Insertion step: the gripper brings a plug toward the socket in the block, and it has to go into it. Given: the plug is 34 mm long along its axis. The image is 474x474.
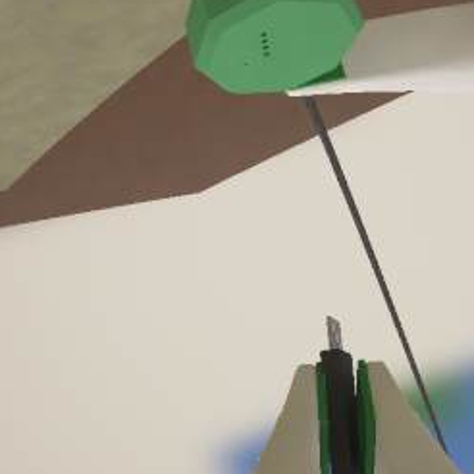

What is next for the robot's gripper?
Swing the plug's rear end 11 deg right and 4 deg away from the camera, pivoting on its tip. Turn it 14 deg clockwise, as seen from its rear end. Move the plug 3.2 mm right and 2.6 mm away from the camera. Then guide it straight in.
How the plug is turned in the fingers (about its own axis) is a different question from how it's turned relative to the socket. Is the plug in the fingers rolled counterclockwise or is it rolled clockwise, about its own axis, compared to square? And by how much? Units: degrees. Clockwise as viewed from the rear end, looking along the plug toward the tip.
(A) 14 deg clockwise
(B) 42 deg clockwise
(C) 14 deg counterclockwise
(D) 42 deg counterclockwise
C
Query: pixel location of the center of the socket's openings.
(265, 44)
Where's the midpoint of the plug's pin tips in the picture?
(333, 319)
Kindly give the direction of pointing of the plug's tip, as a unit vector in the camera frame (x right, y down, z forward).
[-0.09, -0.93, 0.35]
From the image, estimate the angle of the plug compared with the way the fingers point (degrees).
51
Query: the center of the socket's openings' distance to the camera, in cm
12.4 cm
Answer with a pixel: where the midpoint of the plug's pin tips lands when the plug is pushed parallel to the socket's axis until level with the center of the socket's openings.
(249, 42)
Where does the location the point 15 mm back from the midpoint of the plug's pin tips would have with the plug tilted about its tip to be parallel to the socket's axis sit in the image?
(357, 398)
